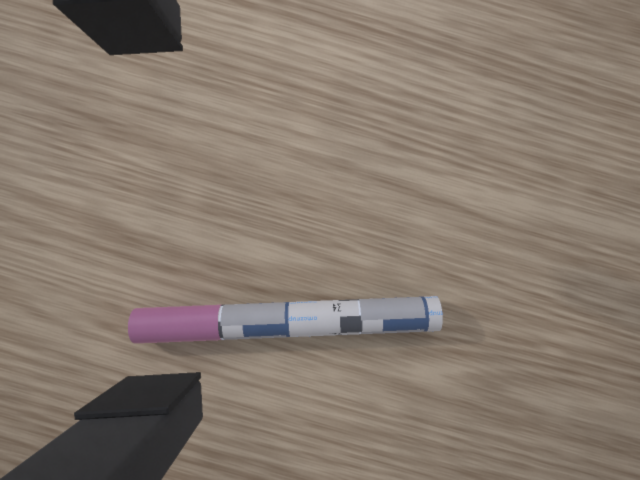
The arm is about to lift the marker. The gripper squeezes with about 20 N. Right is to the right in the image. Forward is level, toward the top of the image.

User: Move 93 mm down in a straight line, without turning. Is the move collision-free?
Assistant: No
